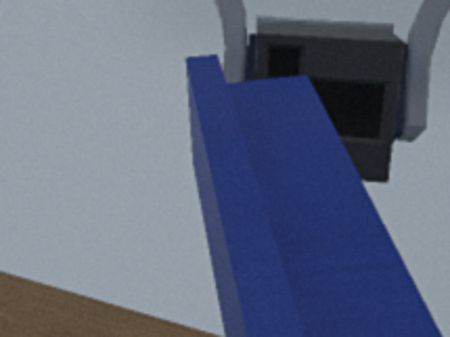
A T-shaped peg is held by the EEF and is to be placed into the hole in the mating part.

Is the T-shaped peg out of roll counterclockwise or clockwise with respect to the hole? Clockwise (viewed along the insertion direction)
Counterclockwise

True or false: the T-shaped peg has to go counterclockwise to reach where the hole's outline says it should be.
False.

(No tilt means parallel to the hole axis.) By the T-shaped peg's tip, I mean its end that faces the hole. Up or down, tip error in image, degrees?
Up 15°

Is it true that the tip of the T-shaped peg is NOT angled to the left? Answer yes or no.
no

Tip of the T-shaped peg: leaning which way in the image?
Left

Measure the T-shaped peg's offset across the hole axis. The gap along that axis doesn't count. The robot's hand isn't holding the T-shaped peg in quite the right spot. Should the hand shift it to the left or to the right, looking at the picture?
It should shift it to the right.

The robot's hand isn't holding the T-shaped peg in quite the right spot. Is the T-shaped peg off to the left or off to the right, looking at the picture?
It's off to the left.

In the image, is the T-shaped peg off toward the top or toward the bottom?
Top

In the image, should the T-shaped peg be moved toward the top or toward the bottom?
Bottom
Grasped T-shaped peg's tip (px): (248, 106)
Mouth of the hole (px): (323, 108)
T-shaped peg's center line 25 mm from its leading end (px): (266, 159)
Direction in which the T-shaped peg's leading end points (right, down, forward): [-0.02, -0.47, 0.88]
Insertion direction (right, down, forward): [0.18, -0.22, 0.96]

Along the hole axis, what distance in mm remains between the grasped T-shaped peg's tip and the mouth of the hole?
Hard to tell when looking along the axis: about 1 to 23 mm. A side view would settle it.
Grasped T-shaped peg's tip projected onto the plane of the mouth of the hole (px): (249, 101)
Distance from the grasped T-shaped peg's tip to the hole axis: 16.6 mm
